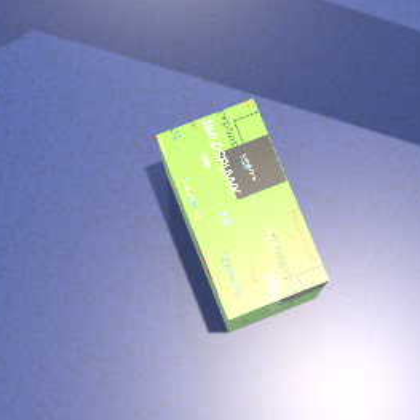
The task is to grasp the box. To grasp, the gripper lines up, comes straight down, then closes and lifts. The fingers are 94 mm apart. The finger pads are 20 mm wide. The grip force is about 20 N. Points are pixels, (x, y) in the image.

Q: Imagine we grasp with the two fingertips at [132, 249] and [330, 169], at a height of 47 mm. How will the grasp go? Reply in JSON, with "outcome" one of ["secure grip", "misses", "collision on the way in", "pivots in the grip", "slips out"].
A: {"outcome": "secure grip"}
